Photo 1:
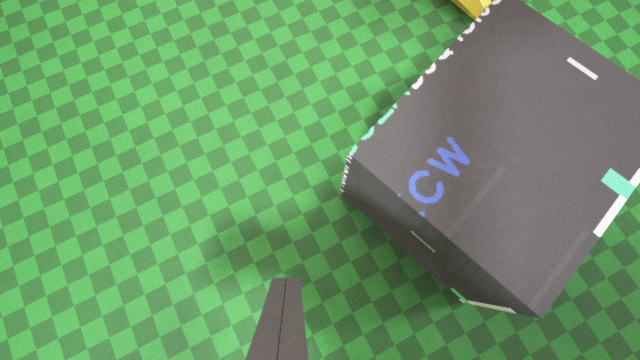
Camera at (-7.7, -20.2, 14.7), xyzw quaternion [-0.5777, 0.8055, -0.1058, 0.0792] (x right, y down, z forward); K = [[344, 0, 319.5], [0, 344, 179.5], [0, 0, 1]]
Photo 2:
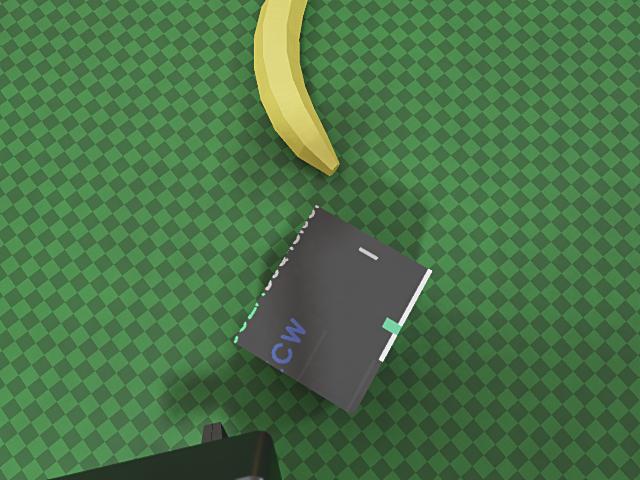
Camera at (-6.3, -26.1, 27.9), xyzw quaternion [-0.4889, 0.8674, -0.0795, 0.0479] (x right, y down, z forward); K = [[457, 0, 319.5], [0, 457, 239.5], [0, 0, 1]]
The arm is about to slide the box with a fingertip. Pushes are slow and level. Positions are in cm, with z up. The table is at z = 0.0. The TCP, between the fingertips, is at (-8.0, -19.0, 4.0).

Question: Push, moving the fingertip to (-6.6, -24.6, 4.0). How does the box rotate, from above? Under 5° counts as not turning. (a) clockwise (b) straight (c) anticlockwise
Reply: b

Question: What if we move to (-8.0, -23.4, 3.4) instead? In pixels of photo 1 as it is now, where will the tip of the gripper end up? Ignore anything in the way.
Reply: (418, 249)

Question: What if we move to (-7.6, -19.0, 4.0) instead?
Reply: (283, 280)

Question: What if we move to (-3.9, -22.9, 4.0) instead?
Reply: (360, 135)

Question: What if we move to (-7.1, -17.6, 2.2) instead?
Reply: (247, 279)

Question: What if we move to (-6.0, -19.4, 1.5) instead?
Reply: (289, 235)
